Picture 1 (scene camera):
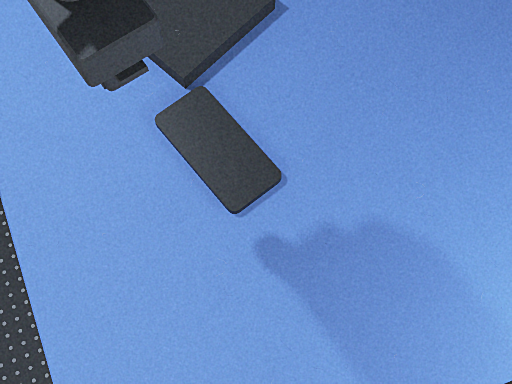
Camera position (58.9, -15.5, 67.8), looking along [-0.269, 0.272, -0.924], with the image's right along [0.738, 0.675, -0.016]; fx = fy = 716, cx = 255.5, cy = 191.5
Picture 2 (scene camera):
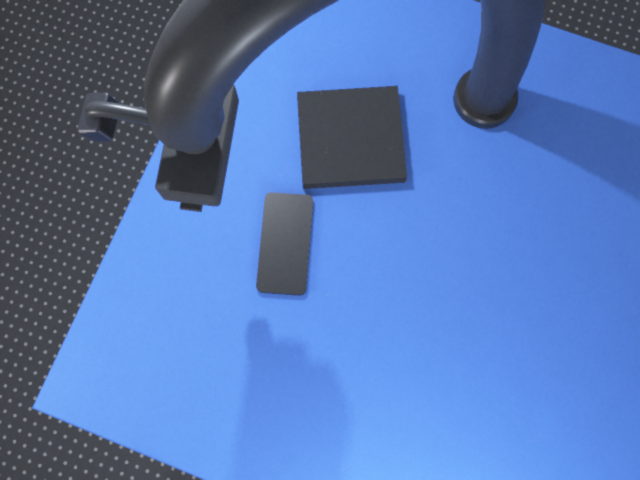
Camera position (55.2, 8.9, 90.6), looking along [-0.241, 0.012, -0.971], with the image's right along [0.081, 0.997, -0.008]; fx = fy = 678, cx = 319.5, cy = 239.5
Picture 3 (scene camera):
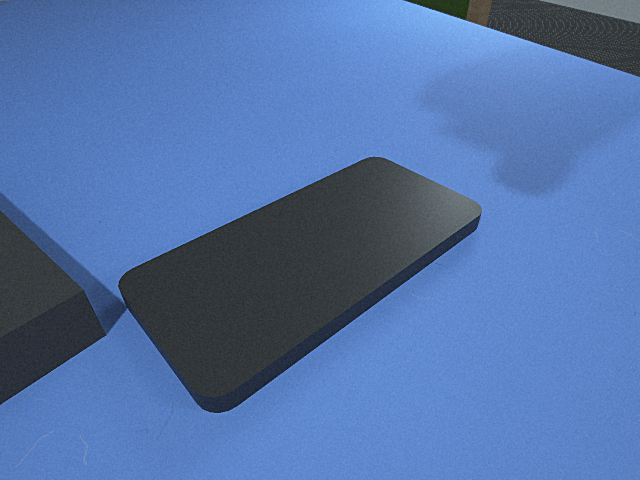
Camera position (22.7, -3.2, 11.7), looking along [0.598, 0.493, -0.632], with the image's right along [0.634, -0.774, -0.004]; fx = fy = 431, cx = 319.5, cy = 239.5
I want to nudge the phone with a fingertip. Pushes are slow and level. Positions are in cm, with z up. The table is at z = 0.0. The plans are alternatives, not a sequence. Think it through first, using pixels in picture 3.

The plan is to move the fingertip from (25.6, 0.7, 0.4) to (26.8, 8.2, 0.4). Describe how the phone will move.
Center of mass: (318, 247)
Path: (275, 465) to (145, 300)
Looking along the push, its line passes 6.5 cm left of the center of mass.
Pushing on the left turns it clockwise.
Answer: It slides, and turns clockwise by about 35° (seen from above).

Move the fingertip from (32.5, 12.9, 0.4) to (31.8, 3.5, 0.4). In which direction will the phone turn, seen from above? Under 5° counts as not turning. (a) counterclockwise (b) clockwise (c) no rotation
Center of mass: (318, 247)
Path: (193, 187) to (337, 280)
Looking along the push, its line passes 0.9 cm right of the center of mass.
Pushing on the right turns it counterclockwise.
Answer: a

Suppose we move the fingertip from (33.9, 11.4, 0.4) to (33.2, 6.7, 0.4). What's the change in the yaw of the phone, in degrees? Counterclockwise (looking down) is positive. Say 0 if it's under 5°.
Center of mass: (318, 247)
Path: (236, 186) to (297, 229)
Looking along the push, its line passes 0.1 cm left of the center of mass.
That leaves almost no lever to turn it.
Answer: 0

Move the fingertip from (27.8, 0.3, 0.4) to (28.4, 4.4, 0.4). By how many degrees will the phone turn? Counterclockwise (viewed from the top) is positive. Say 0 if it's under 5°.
Center of mass: (318, 247)
Path: (340, 412) to (254, 325)
Looking along the push, its line passes 4.3 cm left of the center of mass.
Pushing on the left turns it clockwise.
Answer: -17

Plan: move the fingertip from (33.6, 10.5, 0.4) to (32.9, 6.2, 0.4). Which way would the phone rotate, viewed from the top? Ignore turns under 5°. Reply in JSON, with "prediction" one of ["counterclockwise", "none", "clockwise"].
Center of mass: (318, 247)
Path: (242, 195) to (301, 238)
Looking along the push, its line passes 0.1 cm right of the center of mass.
That leaves almost no lever to turn it.
Answer: {"prediction": "none"}
